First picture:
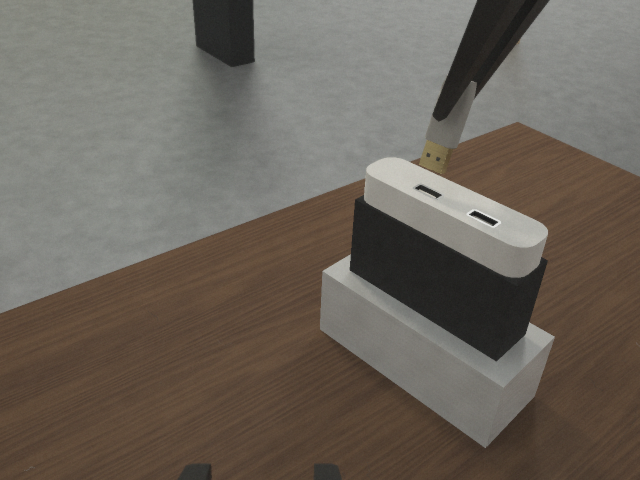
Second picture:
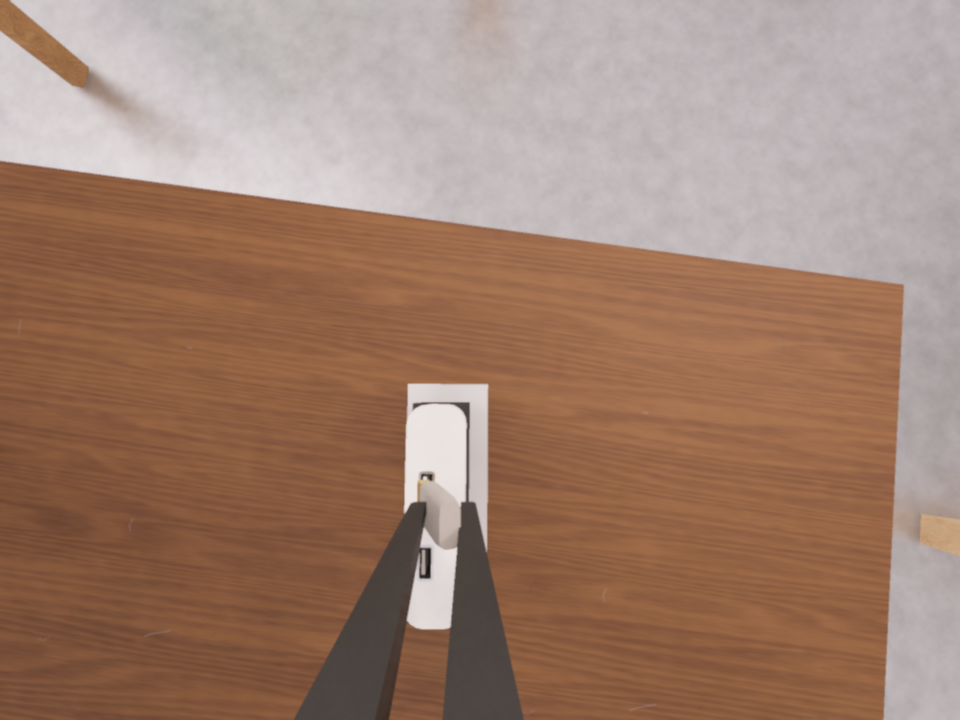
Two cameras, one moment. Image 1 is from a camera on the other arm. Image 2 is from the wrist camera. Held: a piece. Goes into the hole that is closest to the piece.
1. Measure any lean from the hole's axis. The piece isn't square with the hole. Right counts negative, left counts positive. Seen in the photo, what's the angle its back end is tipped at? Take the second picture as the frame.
-19°

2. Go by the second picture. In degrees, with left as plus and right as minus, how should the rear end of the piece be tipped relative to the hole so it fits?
+19°

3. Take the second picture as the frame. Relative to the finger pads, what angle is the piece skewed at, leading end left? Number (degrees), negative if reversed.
19

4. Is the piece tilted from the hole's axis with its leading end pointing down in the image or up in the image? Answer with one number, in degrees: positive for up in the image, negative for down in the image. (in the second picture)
-1

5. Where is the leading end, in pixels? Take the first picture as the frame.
[431, 169]

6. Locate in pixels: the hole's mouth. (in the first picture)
[428, 191]

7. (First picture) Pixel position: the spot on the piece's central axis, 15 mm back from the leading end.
[442, 137]

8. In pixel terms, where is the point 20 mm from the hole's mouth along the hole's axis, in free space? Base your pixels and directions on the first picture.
[434, 152]

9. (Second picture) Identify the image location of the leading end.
[422, 495]

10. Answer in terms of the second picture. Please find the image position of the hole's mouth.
[426, 488]

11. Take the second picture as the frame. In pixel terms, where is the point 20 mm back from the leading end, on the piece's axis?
[434, 508]

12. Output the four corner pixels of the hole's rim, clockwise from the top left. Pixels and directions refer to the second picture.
[421, 473], [432, 473], [432, 504], [420, 504]

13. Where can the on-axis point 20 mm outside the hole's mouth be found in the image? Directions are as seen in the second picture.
[419, 501]

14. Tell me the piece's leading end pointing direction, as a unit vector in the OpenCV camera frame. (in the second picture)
[-0.33, 0.10, 0.94]

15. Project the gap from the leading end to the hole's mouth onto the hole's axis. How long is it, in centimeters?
1.17 cm

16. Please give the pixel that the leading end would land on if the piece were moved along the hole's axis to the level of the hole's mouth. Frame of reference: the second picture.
[426, 488]

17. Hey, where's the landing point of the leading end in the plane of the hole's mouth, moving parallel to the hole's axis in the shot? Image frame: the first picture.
[428, 191]
